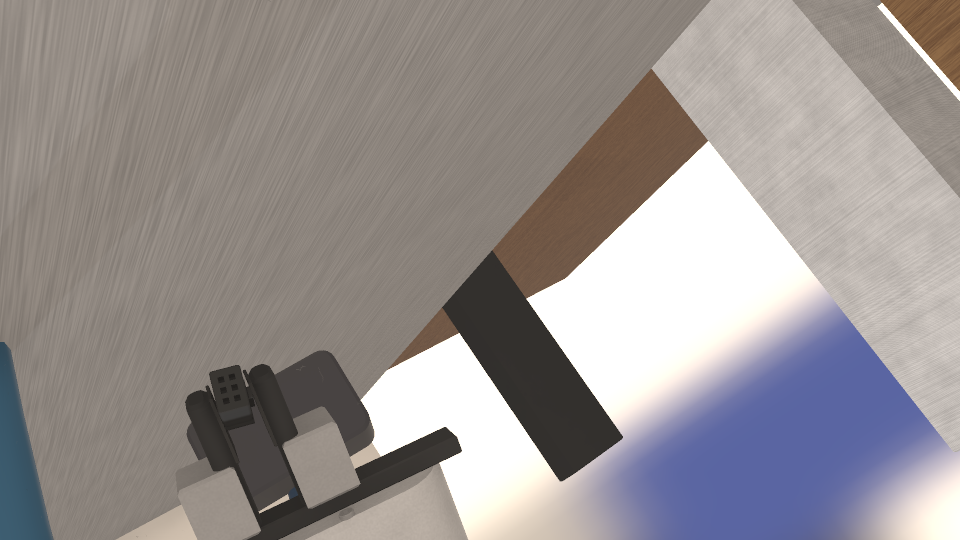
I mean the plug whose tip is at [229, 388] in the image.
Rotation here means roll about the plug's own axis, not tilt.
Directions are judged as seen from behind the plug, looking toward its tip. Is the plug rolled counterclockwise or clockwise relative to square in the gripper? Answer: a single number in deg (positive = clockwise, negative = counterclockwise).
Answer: -8.4
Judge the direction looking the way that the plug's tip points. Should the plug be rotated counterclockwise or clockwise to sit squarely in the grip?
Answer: Clockwise
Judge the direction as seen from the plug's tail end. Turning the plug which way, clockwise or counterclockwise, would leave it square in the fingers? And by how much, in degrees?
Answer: 8.4 degrees clockwise
